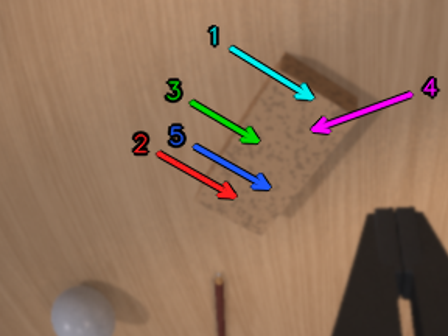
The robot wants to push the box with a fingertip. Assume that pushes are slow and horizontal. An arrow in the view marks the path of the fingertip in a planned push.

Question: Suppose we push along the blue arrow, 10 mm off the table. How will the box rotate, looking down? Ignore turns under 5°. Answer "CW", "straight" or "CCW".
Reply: CCW

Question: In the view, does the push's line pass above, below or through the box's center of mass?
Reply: Below it

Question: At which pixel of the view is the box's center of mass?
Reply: (271, 151)

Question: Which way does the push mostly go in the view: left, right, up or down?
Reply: right

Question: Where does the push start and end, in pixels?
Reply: From (195, 146) to (267, 187)
